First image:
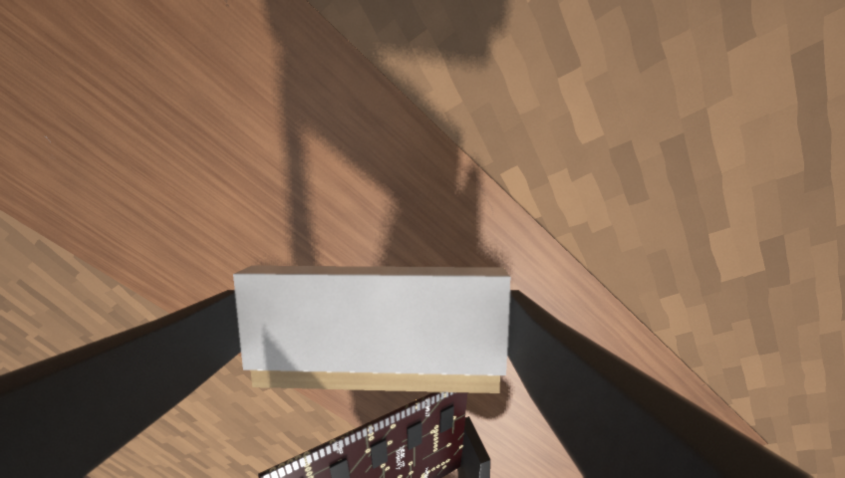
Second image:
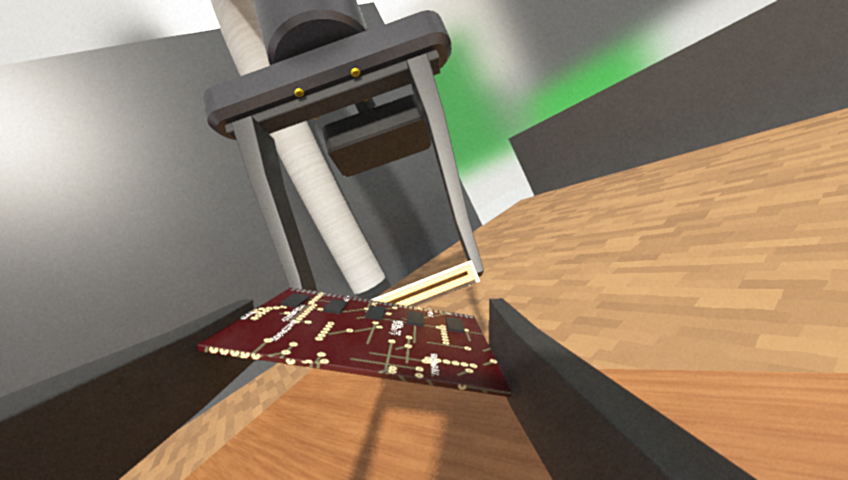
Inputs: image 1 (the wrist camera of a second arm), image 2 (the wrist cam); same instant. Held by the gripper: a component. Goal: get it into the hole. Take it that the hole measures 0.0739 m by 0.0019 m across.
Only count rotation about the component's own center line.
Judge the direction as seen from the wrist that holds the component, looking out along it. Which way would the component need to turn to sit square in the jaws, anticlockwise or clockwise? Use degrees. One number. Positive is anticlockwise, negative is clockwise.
+9
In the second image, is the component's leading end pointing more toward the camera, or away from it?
away
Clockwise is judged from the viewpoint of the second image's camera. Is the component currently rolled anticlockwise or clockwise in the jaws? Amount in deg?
9° clockwise
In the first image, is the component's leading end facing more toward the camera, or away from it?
toward
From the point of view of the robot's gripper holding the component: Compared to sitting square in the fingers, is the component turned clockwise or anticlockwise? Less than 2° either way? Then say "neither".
clockwise
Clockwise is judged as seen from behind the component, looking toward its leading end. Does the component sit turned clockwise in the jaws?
yes
